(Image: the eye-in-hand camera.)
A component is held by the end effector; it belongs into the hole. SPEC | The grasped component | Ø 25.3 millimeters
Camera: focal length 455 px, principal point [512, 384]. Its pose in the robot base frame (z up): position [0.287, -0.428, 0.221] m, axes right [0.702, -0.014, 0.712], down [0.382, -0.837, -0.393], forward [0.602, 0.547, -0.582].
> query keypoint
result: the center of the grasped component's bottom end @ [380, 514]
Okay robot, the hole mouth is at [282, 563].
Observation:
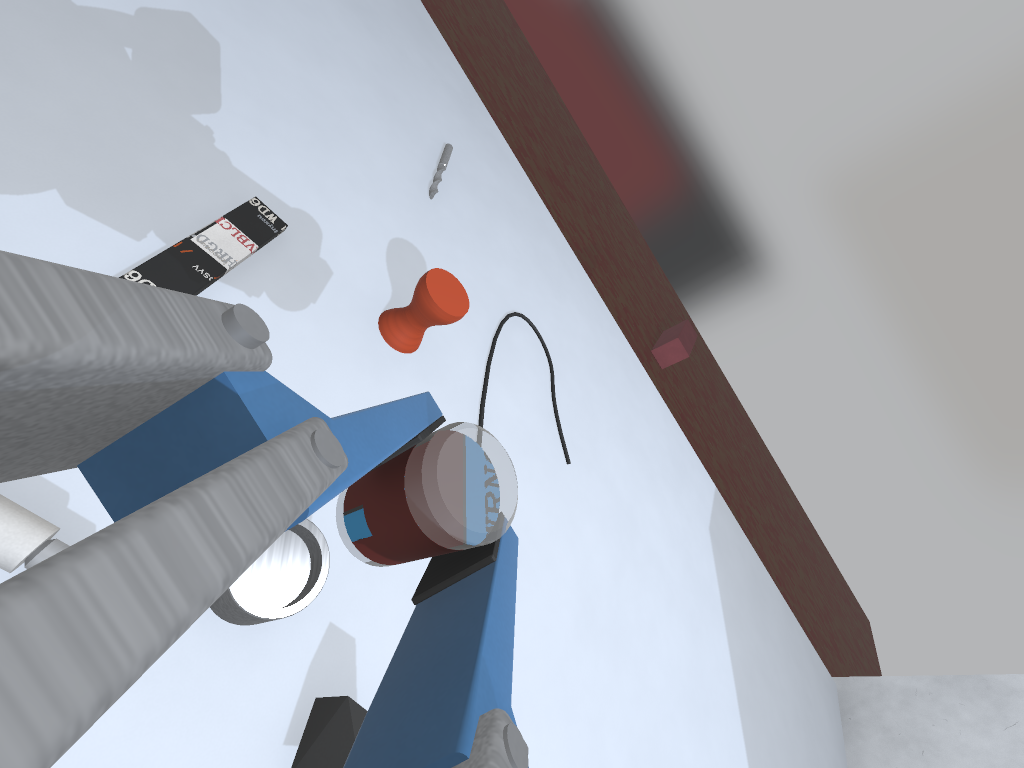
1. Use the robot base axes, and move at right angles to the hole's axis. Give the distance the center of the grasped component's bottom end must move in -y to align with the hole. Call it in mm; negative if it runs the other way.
-3.7
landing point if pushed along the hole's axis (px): [247, 569]
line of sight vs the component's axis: 31°
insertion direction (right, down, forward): [-0.71, 0.39, 0.58]
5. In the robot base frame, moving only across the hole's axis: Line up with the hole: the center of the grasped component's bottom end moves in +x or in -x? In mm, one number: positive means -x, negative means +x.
-11.7
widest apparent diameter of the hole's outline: 91 px
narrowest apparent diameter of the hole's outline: 81 px
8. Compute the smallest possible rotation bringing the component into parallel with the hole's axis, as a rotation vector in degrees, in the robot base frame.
[-3, 2, 0]
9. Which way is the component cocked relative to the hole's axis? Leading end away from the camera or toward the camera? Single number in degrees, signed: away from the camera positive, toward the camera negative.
3
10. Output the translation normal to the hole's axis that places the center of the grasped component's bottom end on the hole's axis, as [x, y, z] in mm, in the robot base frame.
[11.7, 3.7, 0.0]
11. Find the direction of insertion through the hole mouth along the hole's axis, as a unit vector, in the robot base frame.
[0.00, 0.00, -1.00]
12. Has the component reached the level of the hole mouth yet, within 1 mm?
no
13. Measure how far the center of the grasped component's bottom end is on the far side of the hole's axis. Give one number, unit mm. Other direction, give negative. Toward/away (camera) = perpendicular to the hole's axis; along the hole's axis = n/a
-11.9
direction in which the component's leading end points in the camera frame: [-0.69, 0.37, 0.62]
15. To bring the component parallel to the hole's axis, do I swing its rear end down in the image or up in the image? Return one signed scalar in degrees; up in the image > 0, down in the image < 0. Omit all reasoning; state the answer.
1
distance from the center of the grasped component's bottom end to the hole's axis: 12.2 mm
